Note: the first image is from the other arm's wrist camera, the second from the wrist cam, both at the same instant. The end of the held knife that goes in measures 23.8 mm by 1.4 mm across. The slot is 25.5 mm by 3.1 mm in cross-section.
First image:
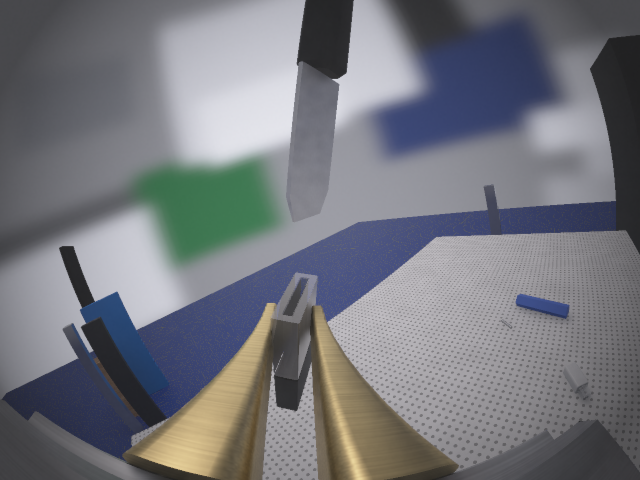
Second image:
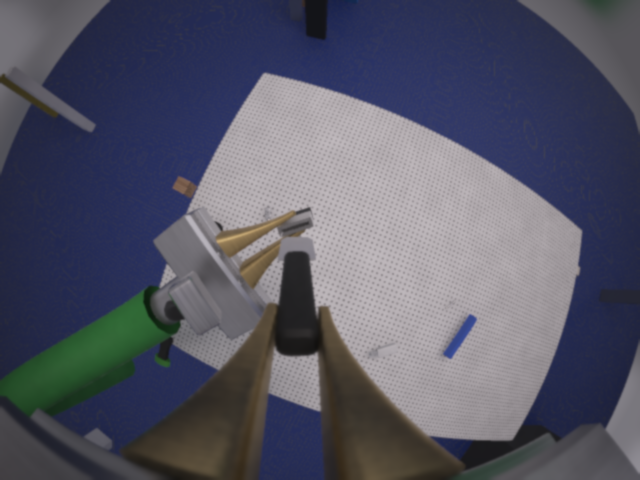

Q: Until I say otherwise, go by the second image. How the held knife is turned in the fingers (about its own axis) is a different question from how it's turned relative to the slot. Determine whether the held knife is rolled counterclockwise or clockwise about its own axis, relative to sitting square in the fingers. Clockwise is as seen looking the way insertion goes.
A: counterclockwise
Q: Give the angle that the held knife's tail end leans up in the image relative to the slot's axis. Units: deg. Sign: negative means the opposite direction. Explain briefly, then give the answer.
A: Tip at [297, 237]
50 mm back along its center line: [296, 262]
If it were straight, that would be at [293, 261]
The difference has a component of 1.1 px down in the image
At about 1.53 px/mm, that's 1.1 / 1.53 = 0.7 mm
Its tail end leans asin(0.7 / 50) = 1° that way, so its tip points up in the image
Answer: -1
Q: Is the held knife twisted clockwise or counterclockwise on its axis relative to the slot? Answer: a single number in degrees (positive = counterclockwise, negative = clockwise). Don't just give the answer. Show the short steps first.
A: Across its tip, its midline runs from [286, 237] to [307, 237]
Matched to the slot, that would run from [287, 240] to [306, 234]
So it's rolled about 18° clockwise
Answer: -18
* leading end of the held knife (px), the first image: [307, 217]
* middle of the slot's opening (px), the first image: [297, 294]
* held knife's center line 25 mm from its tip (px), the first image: [314, 139]
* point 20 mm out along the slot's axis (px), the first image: [299, 243]
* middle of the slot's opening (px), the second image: [295, 227]
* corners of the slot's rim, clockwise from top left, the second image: [281, 230], [308, 221], [309, 224], [282, 233]
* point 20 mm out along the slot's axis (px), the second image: [294, 233]
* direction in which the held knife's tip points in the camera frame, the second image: [-0.08, -0.31, 0.95]
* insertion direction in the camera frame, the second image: [-0.05, -0.29, 0.95]
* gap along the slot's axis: 28.4 mm
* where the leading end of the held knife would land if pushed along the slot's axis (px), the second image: [298, 228]
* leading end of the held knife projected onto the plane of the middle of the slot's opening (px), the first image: [303, 291]
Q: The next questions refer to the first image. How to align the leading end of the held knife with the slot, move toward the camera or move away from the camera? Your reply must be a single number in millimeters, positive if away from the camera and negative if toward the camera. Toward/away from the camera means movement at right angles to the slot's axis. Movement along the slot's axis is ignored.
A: -1.9
